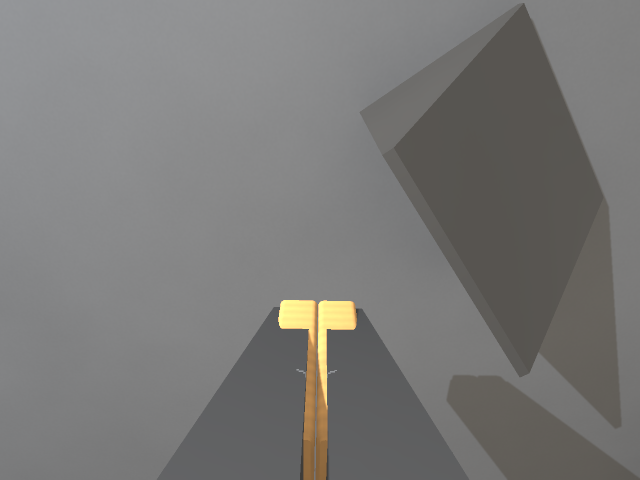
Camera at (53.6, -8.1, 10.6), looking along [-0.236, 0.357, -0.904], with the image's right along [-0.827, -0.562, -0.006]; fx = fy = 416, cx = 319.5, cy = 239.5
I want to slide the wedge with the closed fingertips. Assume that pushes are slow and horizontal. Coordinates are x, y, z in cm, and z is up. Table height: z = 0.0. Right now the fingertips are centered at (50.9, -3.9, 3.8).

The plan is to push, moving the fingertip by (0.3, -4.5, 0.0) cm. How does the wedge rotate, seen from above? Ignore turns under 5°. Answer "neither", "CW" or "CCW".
CW

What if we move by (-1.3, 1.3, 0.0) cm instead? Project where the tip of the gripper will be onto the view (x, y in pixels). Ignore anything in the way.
(333, 391)

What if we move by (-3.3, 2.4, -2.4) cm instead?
(369, 381)

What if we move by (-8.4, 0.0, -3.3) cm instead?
(539, 382)
